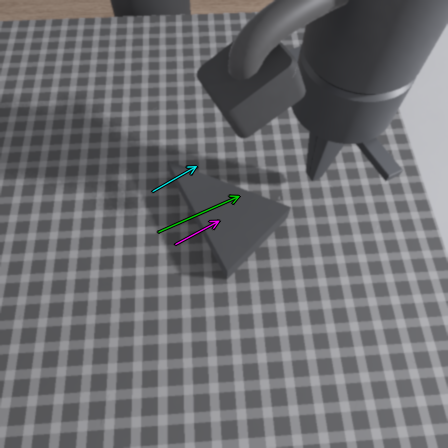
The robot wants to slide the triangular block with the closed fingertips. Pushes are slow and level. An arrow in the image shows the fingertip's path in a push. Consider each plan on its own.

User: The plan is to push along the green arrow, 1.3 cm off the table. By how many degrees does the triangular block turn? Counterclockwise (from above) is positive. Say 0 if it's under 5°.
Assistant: -26

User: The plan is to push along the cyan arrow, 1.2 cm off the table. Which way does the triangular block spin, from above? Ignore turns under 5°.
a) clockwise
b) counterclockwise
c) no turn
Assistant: a
